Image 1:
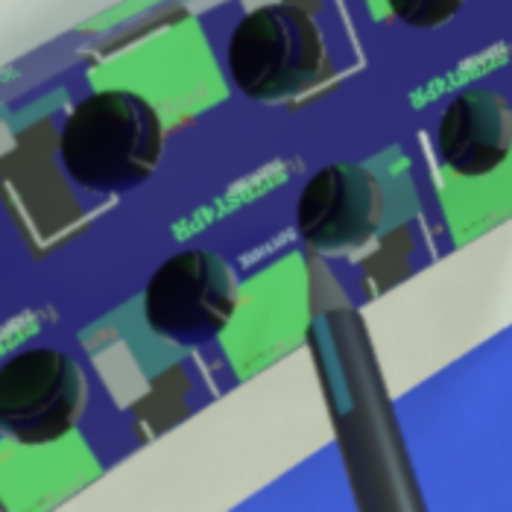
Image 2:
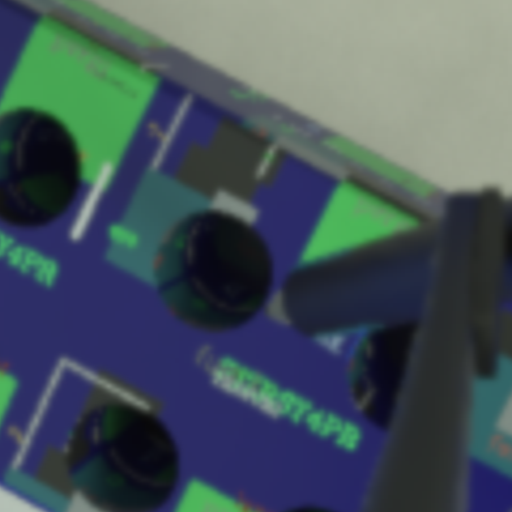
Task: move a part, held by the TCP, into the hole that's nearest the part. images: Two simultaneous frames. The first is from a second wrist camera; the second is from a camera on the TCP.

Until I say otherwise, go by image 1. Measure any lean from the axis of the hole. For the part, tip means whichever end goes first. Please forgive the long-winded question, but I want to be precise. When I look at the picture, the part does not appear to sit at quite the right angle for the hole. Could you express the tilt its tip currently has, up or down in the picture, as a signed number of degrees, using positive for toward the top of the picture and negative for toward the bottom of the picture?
+34°
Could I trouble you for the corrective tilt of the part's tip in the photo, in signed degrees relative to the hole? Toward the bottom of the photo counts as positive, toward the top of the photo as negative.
+34°
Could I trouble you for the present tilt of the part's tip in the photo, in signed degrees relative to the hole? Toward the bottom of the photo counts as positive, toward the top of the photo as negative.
-34°
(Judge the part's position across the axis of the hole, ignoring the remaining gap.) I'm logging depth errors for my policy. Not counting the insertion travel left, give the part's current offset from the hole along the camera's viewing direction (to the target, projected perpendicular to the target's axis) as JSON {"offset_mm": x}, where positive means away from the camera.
{"offset_mm": -6.6}
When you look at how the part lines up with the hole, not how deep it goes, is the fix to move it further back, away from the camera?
Yes
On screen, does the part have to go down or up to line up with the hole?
Up
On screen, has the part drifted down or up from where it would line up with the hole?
Down
